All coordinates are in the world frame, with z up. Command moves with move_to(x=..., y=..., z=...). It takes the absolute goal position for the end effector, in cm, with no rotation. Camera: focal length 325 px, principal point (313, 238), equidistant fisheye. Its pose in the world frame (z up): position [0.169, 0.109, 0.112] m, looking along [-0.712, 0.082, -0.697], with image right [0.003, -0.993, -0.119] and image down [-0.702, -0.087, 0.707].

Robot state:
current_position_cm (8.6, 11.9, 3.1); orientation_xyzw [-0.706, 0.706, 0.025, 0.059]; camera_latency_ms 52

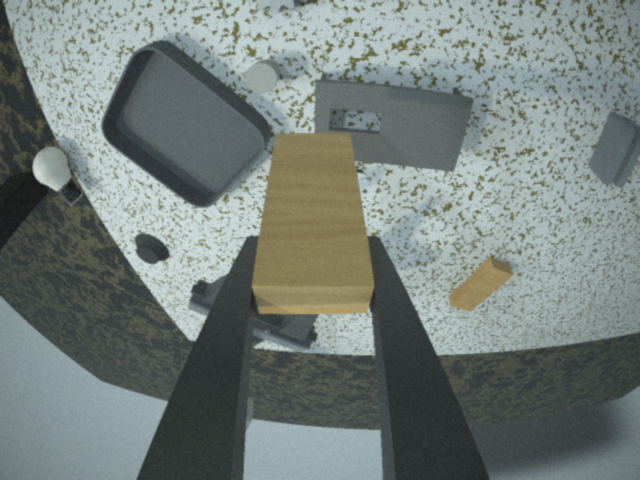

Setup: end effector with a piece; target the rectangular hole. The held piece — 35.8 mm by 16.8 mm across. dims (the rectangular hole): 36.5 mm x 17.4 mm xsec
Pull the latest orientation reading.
[-0.706, 0.706, 0.025, 0.059]
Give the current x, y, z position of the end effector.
(8.6, 11.9, 3.1)
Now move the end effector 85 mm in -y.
move_to(x=8.6, y=3.4, z=3.1)
